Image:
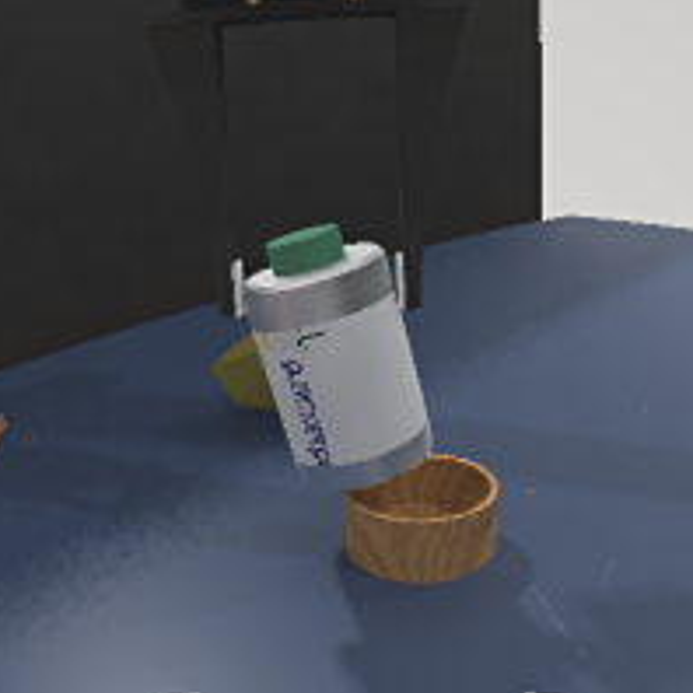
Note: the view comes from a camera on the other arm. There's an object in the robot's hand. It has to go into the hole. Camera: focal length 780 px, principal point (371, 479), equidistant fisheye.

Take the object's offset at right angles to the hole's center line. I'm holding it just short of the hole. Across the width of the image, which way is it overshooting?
To the left.

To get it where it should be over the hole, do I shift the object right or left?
right

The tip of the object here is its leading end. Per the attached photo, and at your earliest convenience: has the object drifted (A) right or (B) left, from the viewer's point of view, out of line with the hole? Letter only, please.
B

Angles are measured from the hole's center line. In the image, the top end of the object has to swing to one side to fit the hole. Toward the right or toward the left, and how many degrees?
Toward the right, 13°
